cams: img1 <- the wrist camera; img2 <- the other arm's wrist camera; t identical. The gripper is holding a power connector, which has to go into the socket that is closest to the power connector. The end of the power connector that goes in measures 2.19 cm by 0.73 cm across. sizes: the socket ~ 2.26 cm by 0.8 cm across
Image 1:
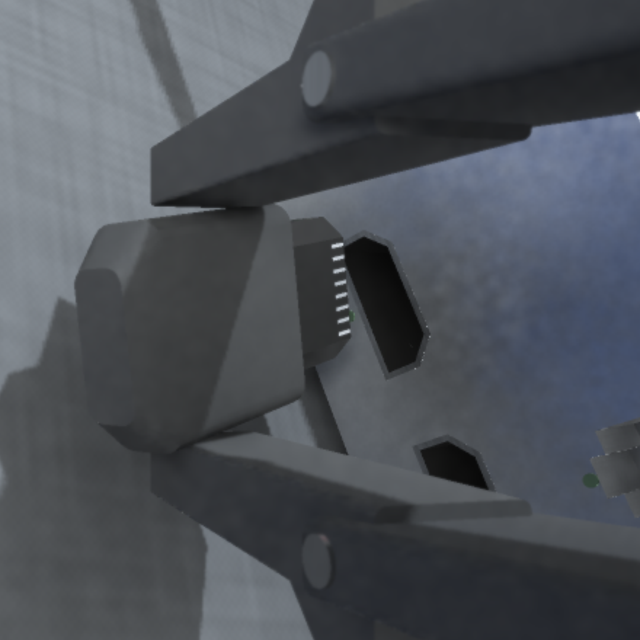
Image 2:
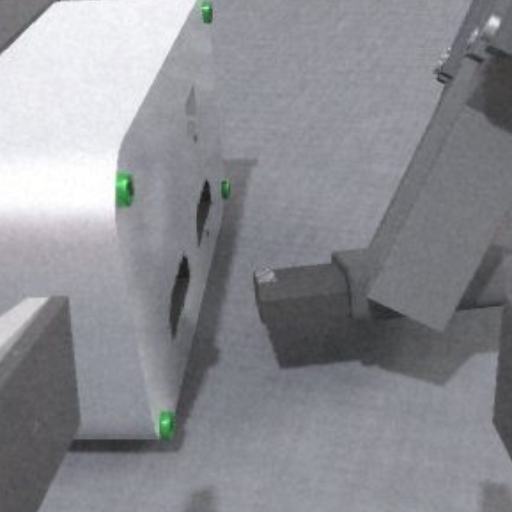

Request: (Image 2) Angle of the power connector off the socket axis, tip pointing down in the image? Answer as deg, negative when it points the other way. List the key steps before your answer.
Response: Tip at (256, 295)
50 mm back along its center line: (498, 267)
If it were straight, that would be at (508, 292)
The difference has a component of 25.2 px up in the image
At about 4.97 px/mm, that's 25.2 / 4.97 = 5.1 mm
Its rear end leans asin(5.1 / 50) = 6° that way, so its tip points down in the image
Answer: 6
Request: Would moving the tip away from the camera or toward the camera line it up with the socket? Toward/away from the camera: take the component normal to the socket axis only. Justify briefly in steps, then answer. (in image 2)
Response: Image 2: tip at (256, 295), socket at (179, 291)
Image 1: tip at (325, 287), socket at (384, 299)
Let g be the gap along the axis, d the offset away from image 2's camera, and s the offset downward in image 2
s ≈ 0.9 mm
In image 2 it looks 15.4 mm out along the axis: 0.98 g + 0.2 d = 15.4
In image 1 it looks -1.6 mm across the axis (down is positive): 0.99 d - 0.14 s = -1.6
Solving: g = 16.0 mm, d = -1.5 mm
Answer: away
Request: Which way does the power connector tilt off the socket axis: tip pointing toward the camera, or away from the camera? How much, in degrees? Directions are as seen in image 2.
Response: 8° toward
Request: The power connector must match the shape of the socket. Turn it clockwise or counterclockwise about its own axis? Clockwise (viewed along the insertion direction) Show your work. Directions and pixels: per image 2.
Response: Across its tip, its midline runs from (254, 277) to (258, 312)
Matched to the socket, that would run from (255, 279) to (257, 309)
So it's rolled about 23° clockwise
Answer: counterclockwise
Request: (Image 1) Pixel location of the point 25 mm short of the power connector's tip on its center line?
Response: (235, 312)
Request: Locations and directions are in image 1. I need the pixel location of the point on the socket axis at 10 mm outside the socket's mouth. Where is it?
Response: (350, 299)
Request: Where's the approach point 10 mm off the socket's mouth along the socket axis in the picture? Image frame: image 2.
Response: (227, 290)
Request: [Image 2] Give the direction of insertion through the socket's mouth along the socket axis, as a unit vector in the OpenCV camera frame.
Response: [-1.00, 0.01, 0.09]
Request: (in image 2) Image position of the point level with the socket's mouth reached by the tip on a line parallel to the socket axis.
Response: (178, 296)
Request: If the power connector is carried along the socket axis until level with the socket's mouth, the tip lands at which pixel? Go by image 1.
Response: (380, 290)
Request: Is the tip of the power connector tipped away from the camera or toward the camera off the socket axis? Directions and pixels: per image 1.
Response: away
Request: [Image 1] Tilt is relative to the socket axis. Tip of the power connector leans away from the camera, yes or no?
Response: Yes
